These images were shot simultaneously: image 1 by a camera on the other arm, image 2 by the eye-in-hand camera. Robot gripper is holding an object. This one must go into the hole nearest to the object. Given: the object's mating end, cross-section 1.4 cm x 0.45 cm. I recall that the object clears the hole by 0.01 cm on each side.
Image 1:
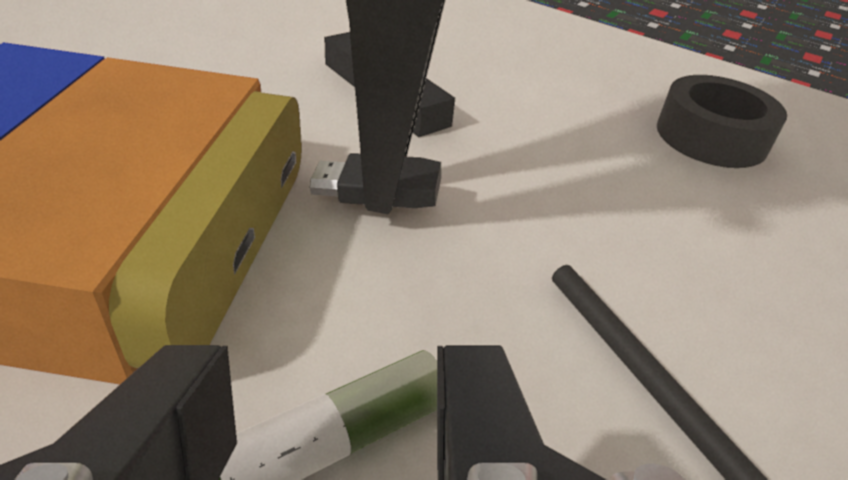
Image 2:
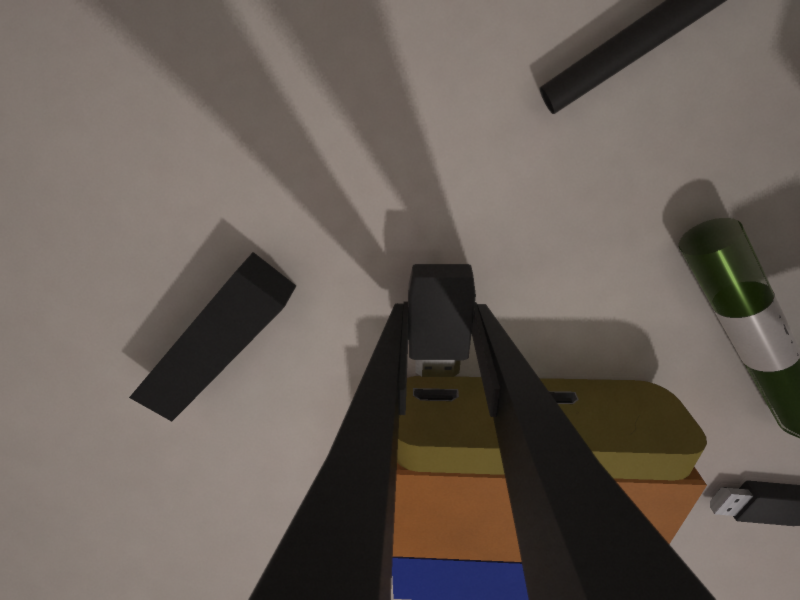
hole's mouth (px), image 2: [435, 394]
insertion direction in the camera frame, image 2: [0.02, 0.86, 0.52]
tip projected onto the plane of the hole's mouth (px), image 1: [288, 171]
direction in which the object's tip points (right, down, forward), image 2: [0.02, 0.80, 0.59]
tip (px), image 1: [315, 175]
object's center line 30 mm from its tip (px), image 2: [441, 296]
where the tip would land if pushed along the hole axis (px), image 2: [436, 392]

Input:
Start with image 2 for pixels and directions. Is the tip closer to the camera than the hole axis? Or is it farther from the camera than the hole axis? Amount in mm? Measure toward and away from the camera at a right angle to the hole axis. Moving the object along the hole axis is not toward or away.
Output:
farther, 1.2 mm

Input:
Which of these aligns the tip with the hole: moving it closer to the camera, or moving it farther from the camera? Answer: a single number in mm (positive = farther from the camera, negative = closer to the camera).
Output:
-1.2
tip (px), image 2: [437, 372]

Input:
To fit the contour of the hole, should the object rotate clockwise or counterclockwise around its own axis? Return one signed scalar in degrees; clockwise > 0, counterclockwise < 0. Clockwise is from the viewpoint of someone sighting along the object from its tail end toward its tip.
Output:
1
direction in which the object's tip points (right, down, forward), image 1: [-0.99, -0.08, 0.10]

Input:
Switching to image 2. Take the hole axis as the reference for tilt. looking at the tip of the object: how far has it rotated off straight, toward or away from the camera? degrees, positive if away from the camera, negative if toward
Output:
+5°

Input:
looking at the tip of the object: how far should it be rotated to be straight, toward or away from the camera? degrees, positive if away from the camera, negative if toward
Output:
-5°
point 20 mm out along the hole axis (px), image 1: [351, 176]
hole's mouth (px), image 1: [288, 167]

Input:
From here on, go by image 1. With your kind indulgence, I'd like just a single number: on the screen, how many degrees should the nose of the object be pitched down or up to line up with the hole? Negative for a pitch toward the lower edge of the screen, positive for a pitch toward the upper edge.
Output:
+4°

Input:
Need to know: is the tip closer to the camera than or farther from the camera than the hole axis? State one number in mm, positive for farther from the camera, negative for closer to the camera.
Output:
0.5
